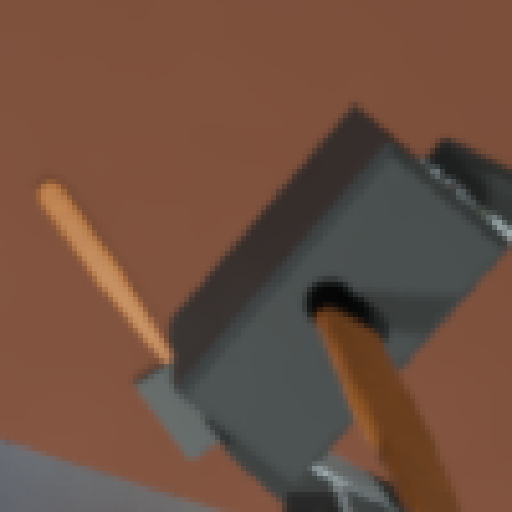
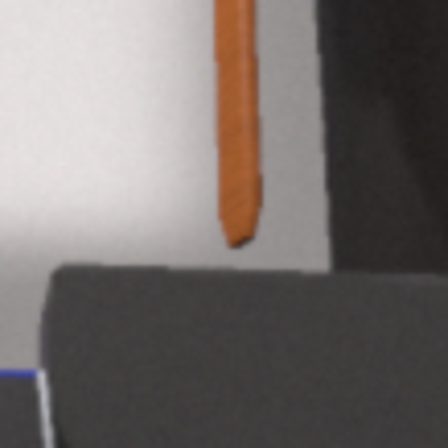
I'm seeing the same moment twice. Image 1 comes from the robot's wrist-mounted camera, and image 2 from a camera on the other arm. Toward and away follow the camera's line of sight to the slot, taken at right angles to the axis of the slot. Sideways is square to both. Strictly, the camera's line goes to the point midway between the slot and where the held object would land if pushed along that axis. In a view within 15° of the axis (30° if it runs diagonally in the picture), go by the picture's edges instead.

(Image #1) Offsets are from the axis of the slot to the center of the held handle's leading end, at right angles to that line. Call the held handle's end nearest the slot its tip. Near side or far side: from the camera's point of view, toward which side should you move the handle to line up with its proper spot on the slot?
Far side
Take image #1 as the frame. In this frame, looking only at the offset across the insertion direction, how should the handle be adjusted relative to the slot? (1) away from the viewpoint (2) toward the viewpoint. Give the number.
1
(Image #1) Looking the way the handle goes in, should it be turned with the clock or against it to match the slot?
With it
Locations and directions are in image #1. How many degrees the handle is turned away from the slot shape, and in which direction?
11.1° counterclockwise
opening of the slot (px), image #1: [346, 317]
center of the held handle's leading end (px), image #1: [344, 322]
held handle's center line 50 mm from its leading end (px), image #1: [408, 458]
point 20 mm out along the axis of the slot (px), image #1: [368, 361]
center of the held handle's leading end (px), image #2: [241, 243]
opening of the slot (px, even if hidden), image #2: [245, 291]
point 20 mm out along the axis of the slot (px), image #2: [239, 129]
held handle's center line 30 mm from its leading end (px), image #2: [234, 12]
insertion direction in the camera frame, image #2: [-0.02, 0.95, -0.30]
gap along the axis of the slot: 6 mm
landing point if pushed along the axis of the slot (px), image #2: [242, 294]
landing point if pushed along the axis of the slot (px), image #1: [338, 309]
